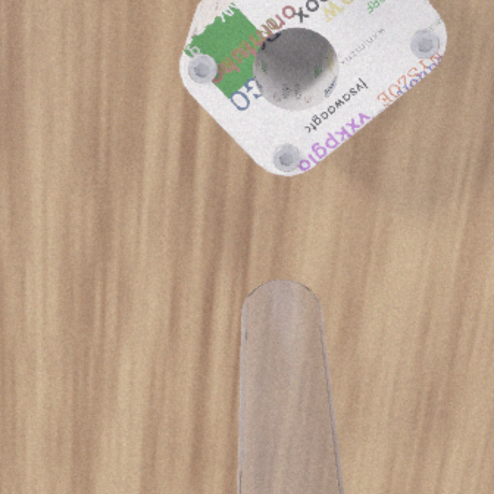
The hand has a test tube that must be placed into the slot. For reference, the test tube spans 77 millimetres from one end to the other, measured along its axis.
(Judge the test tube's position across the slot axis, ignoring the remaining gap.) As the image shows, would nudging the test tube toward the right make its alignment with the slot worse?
No
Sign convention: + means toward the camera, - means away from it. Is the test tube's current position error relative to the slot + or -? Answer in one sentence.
The error is -.
